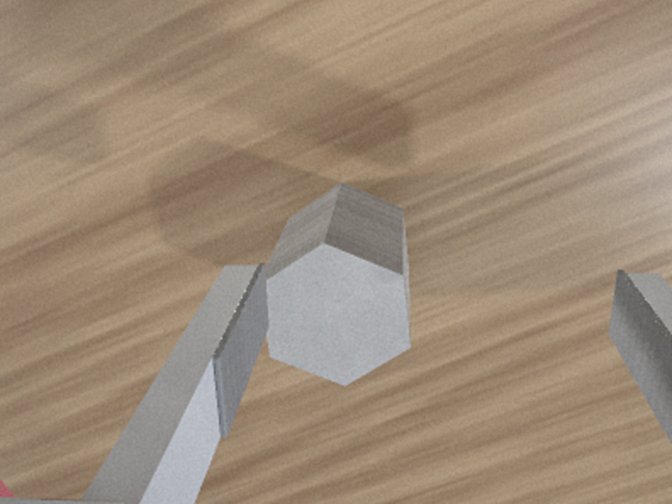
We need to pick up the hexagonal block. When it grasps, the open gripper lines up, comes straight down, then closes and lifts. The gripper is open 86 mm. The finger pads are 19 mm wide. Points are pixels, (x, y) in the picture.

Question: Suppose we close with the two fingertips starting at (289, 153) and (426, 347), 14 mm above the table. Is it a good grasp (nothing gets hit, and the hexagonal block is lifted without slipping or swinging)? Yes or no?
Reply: Yes
